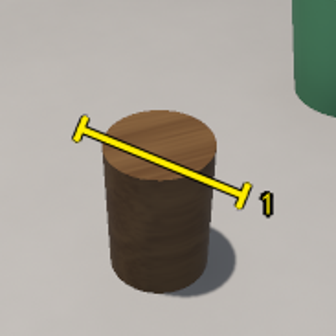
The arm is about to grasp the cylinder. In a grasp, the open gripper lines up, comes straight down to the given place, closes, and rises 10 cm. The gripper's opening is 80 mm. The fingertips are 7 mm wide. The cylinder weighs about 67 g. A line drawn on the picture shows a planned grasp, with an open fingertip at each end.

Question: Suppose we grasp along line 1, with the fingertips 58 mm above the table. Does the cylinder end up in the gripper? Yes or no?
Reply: Yes
